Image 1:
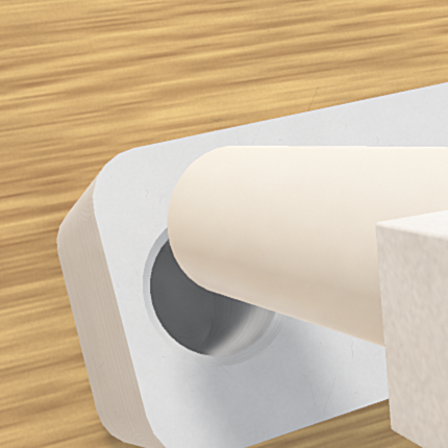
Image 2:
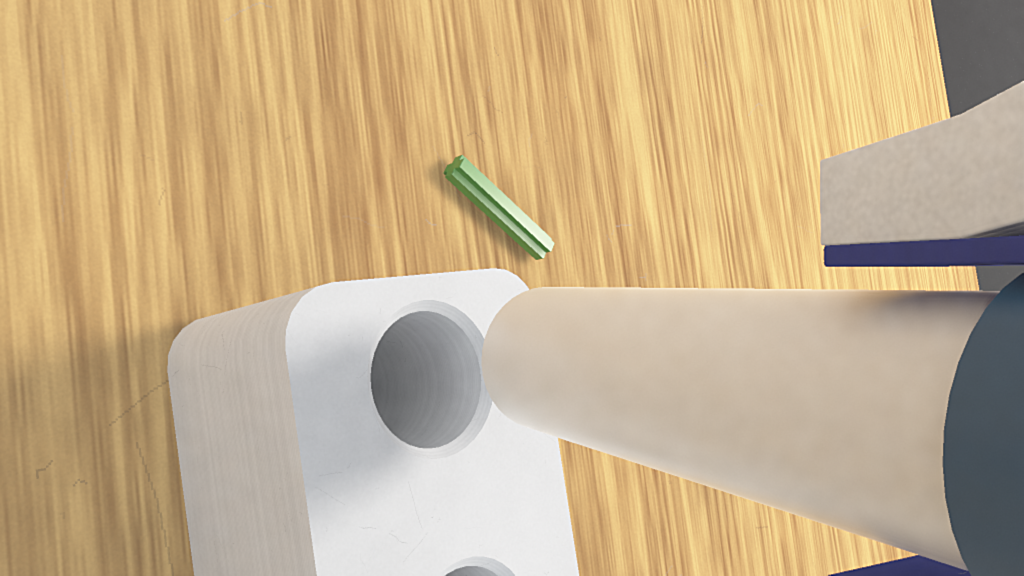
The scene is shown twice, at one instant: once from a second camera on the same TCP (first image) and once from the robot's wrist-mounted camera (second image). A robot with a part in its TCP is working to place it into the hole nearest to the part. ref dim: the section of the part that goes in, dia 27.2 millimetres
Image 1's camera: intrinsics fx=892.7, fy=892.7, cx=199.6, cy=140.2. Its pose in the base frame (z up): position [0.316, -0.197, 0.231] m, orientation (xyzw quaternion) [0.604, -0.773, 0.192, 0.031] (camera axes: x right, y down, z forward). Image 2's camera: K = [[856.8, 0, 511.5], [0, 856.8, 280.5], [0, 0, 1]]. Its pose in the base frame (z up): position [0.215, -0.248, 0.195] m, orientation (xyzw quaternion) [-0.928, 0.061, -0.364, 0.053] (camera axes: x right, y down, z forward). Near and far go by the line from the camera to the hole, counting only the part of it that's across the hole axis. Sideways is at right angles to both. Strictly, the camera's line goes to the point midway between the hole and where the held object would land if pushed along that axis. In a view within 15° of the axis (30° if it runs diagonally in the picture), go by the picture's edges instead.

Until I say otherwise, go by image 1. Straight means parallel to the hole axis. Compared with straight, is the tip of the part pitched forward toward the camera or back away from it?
The tip is pitched forward toward the camera.
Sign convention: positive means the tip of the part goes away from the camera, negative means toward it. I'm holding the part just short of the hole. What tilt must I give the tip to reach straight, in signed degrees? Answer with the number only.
4
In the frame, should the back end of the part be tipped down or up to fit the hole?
up
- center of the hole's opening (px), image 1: (218, 285)
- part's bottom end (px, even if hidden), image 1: (232, 219)
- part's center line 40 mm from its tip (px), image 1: (365, 240)
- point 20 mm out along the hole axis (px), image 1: (250, 273)
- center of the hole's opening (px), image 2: (434, 378)
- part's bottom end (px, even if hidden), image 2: (543, 357)
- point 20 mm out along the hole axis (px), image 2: (500, 371)
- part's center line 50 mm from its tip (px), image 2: (715, 385)
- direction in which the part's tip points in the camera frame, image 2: [-0.45, 0.00, 0.89]
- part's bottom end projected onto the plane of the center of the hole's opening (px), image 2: (473, 365)
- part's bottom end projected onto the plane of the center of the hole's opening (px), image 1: (199, 237)
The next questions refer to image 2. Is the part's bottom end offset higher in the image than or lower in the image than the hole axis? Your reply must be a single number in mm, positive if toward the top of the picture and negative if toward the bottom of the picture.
1.8
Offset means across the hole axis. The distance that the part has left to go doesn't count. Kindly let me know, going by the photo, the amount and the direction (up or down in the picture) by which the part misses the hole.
Up, 1.8 mm
